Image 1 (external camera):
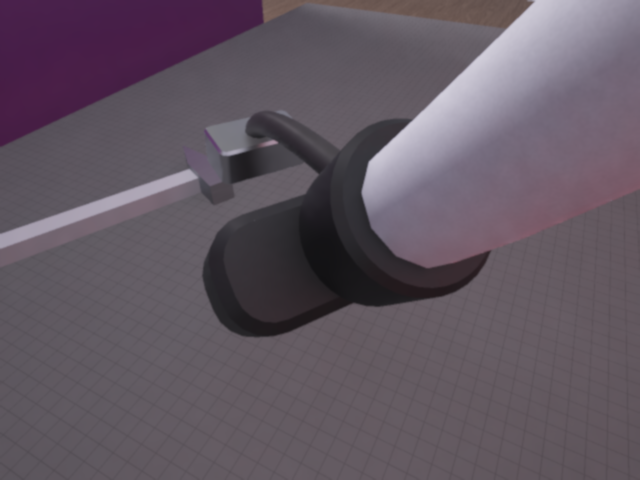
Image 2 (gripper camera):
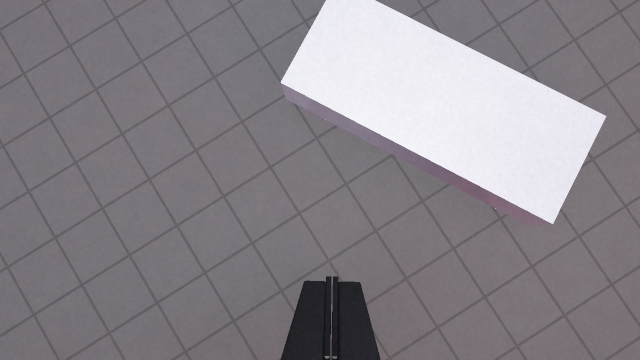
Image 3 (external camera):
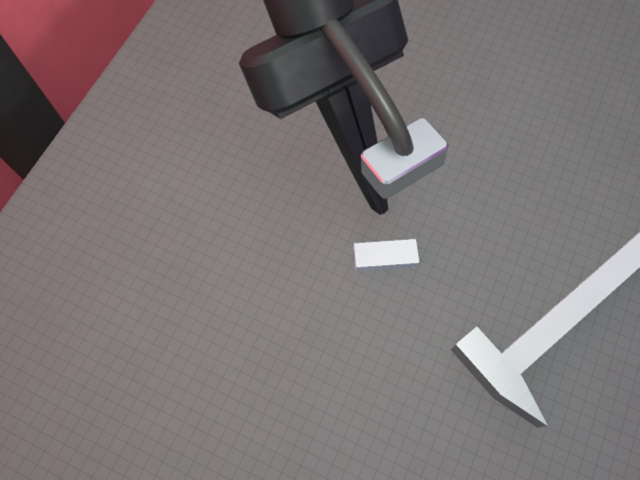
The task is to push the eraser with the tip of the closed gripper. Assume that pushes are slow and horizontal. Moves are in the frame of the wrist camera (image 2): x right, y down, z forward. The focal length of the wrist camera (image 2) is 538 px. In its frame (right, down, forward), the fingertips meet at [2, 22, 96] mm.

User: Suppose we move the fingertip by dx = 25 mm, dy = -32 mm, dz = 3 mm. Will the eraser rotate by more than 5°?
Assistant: Yes.

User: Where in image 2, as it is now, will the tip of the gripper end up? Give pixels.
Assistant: [470, 129]

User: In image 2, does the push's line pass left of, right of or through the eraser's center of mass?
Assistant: Right of it
